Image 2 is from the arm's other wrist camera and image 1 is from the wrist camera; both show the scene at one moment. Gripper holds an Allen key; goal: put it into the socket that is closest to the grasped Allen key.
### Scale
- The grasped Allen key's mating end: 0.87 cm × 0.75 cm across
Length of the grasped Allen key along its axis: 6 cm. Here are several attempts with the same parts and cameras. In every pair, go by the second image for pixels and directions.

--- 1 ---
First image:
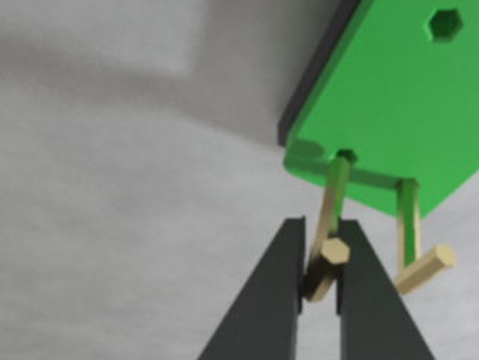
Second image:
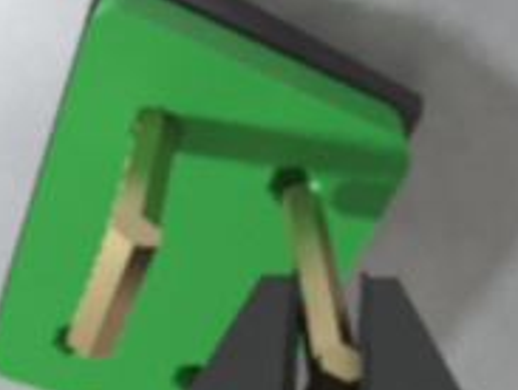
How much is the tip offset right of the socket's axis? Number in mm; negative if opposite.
2
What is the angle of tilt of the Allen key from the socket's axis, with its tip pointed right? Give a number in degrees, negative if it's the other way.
-4
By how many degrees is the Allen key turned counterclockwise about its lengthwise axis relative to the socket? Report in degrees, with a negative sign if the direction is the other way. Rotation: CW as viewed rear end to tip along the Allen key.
10
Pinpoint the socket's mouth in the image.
(292, 186)

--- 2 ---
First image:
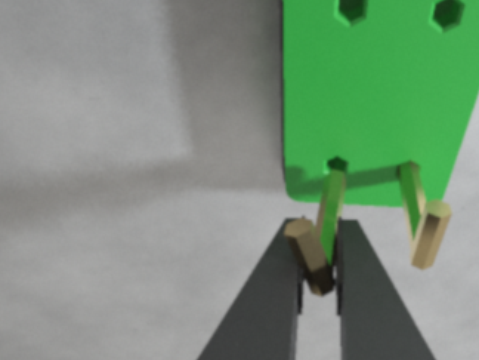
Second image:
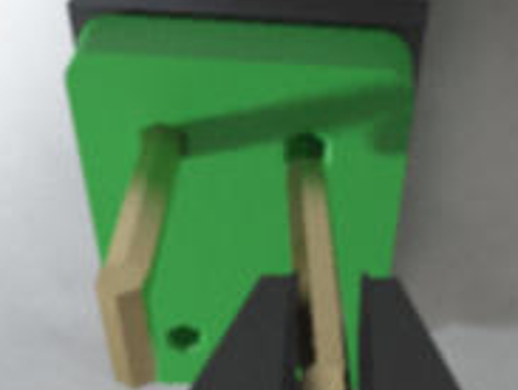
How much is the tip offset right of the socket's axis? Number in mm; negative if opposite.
0
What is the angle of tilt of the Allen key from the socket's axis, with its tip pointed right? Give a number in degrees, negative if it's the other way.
-6
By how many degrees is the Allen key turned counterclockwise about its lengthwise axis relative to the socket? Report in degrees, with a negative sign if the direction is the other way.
21
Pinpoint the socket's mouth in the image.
(306, 152)

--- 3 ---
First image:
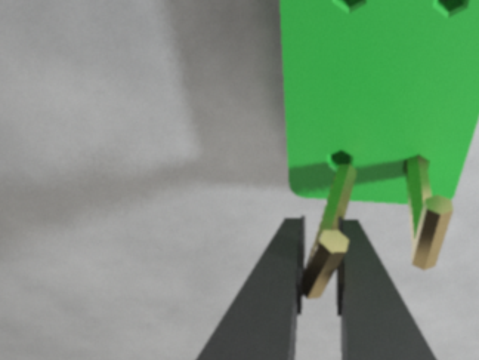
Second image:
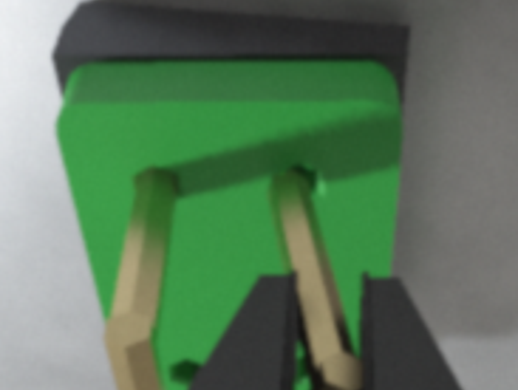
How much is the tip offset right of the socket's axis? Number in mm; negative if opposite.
-3
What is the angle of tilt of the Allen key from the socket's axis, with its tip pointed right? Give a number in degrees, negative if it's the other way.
-8
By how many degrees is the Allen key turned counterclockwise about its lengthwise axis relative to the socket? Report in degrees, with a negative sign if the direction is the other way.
-17
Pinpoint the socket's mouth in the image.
(299, 185)

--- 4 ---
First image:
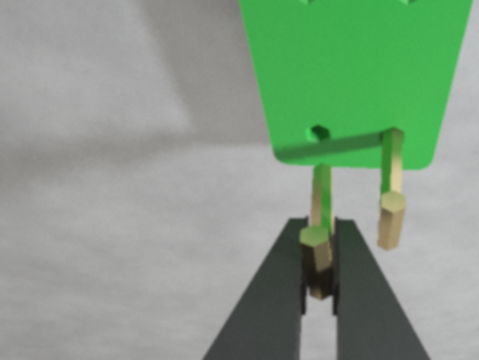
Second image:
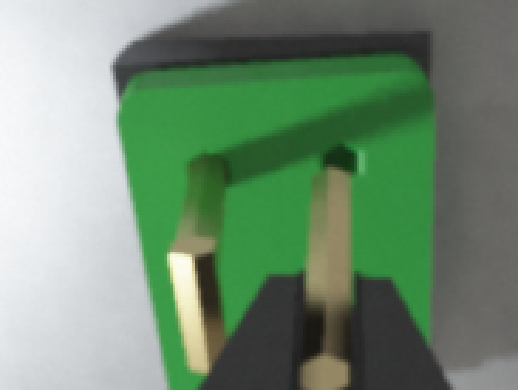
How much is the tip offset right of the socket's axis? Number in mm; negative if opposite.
-3
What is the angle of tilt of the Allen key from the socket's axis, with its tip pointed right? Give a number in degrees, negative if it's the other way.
8
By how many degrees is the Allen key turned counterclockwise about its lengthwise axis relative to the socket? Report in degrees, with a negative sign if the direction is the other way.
2
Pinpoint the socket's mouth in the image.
(341, 165)

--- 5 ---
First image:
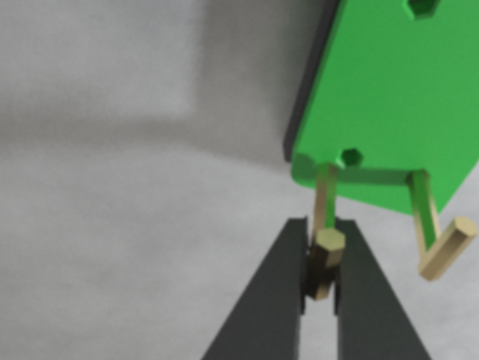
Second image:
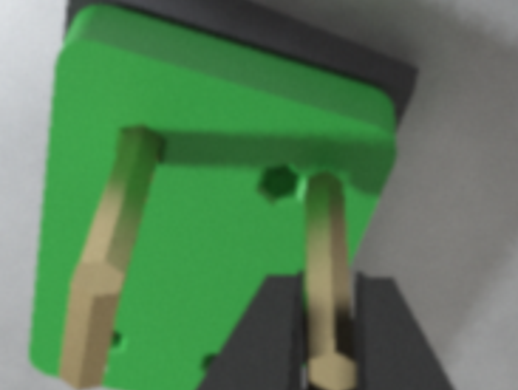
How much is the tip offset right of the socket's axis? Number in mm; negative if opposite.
9
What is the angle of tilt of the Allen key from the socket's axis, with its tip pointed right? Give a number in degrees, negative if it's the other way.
-2
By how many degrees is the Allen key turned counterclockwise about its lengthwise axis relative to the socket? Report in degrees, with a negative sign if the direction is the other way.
8
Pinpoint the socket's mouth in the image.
(281, 185)
